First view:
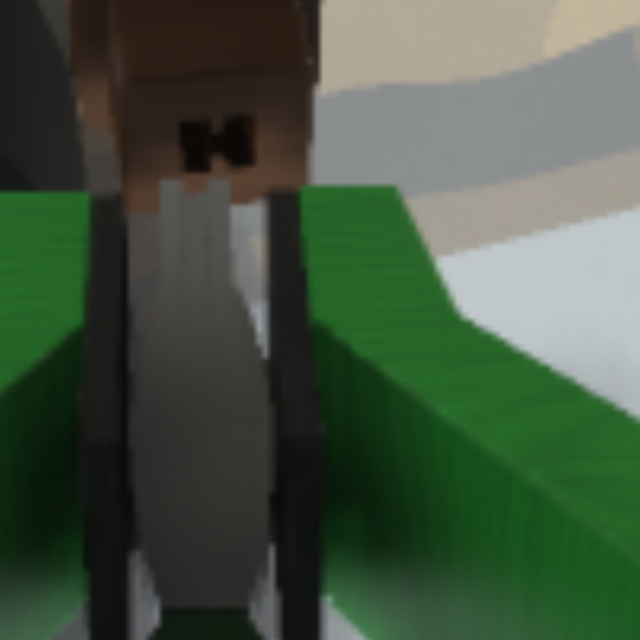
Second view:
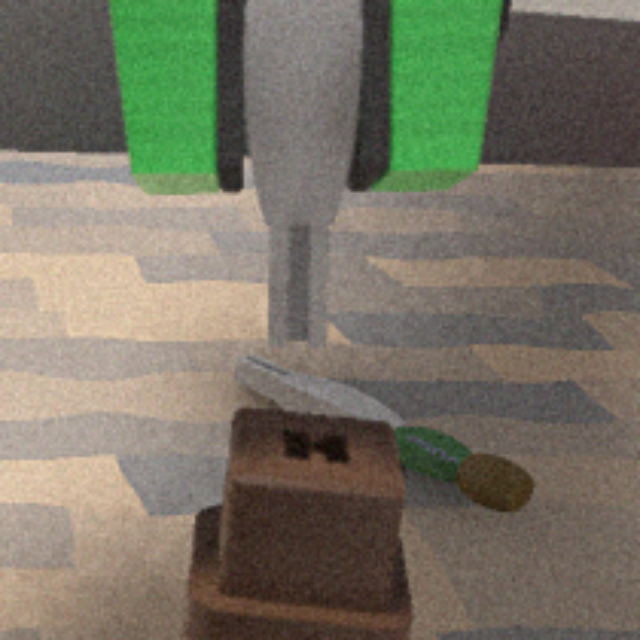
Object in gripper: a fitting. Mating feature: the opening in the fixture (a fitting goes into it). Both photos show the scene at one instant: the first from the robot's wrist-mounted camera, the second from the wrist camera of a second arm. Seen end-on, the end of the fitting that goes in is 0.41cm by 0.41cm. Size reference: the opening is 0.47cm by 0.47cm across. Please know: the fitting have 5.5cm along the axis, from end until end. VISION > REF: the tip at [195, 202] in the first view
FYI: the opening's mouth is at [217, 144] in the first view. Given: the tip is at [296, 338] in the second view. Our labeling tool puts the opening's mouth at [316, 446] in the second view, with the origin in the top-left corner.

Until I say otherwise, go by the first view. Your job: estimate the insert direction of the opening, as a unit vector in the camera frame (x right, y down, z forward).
[-0.12, -0.79, 0.60]

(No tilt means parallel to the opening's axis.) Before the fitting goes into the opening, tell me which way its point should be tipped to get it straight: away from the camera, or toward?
Toward

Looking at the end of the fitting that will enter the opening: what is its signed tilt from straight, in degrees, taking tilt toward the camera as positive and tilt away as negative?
-5°

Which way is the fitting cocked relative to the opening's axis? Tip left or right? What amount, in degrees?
Right, 6°

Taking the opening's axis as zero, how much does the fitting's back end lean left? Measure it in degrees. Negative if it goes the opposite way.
6

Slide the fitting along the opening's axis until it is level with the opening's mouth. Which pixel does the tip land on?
[181, 118]

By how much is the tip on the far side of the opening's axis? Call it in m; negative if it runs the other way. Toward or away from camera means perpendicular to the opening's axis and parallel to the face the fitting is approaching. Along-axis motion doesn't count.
-0.0029

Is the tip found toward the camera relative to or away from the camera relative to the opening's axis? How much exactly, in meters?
Toward, 0.0029 m

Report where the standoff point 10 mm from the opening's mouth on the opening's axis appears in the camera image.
[238, 262]

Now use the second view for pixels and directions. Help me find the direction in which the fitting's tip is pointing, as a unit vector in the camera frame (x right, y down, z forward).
[0.04, 0.93, 0.36]

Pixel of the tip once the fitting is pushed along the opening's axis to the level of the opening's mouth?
[284, 427]

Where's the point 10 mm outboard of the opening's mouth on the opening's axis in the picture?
[335, 320]

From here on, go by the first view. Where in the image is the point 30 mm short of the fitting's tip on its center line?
[204, 593]

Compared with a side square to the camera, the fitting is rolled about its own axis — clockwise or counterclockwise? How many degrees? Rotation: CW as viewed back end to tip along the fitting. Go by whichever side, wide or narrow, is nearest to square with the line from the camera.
Unclear from this view: somewhere between 13° clockwise and 20° counterclockwise. A closer look or another angle would help.

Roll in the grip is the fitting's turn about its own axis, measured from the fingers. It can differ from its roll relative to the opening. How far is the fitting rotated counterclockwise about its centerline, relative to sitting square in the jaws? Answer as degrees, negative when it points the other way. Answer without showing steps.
0

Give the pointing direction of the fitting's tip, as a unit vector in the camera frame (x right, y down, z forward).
[-0.01, -0.75, 0.66]

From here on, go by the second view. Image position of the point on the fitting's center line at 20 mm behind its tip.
[301, 60]

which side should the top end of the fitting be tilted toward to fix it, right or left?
right

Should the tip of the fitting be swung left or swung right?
It should be swung left.
